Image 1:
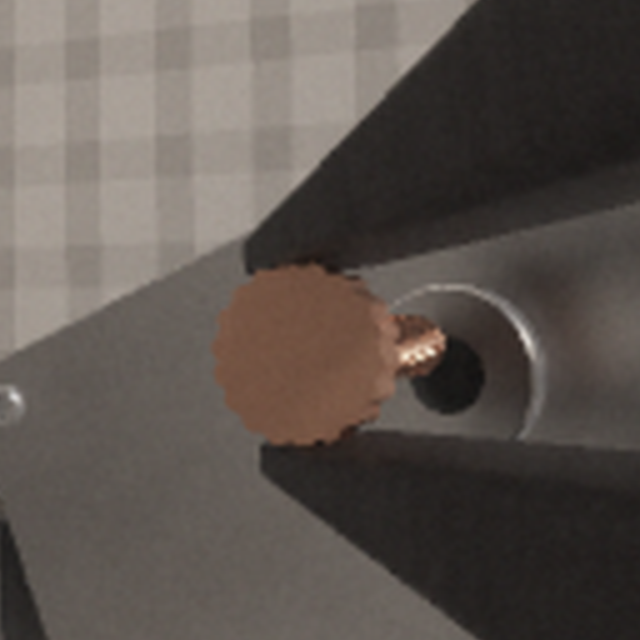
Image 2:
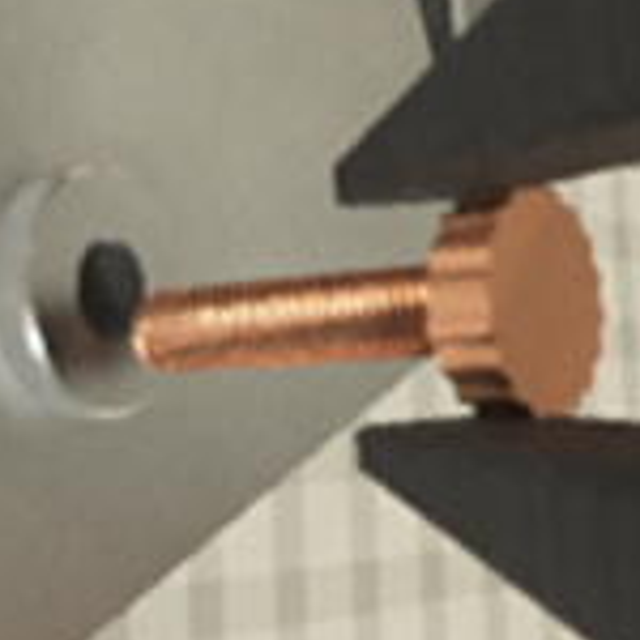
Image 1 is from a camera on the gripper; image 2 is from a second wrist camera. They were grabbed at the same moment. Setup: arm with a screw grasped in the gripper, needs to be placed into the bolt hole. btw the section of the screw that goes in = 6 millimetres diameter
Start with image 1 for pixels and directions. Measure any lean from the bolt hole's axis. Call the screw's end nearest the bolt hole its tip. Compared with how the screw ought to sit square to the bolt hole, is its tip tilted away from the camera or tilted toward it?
Away from the camera

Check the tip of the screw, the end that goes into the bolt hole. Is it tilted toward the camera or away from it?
Away from it

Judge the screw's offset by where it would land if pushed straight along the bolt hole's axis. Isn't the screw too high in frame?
Yes

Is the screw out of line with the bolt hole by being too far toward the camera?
No

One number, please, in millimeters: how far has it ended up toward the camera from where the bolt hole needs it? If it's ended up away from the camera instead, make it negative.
-2.0 mm

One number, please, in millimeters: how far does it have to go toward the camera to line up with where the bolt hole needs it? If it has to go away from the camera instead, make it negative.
+2.0 mm
